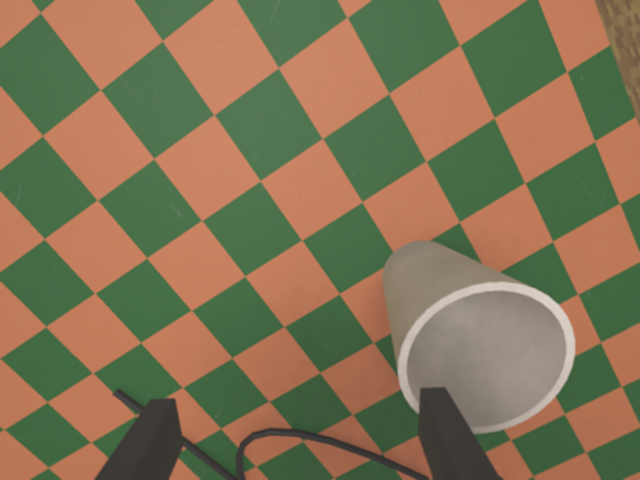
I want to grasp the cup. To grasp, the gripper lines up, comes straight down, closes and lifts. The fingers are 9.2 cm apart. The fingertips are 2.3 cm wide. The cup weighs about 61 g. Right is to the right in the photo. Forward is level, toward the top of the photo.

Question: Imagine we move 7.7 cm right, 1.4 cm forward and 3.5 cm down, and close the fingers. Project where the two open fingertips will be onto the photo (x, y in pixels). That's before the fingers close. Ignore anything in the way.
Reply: (367, 337) and (560, 329)

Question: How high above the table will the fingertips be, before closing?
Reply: 7.0 cm

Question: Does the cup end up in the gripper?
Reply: Yes.

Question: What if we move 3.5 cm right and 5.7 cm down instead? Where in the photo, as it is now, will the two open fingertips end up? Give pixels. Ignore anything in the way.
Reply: (284, 338) and (452, 331)

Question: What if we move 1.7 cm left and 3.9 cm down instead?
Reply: (175, 359) and (361, 352)
